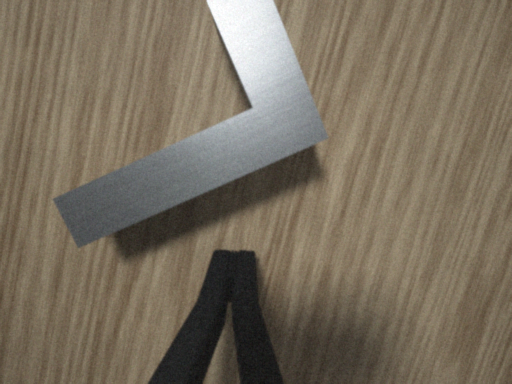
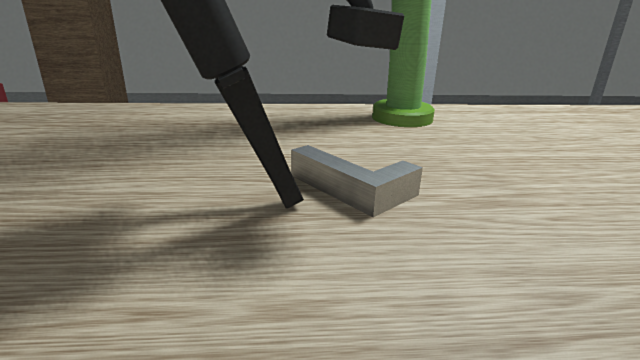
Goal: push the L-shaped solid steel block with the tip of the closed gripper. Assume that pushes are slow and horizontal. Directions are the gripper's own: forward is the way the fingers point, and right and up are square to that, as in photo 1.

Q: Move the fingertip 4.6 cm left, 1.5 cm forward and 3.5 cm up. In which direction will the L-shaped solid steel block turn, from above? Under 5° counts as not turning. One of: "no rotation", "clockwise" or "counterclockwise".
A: clockwise

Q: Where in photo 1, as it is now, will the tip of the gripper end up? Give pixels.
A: [138, 181]
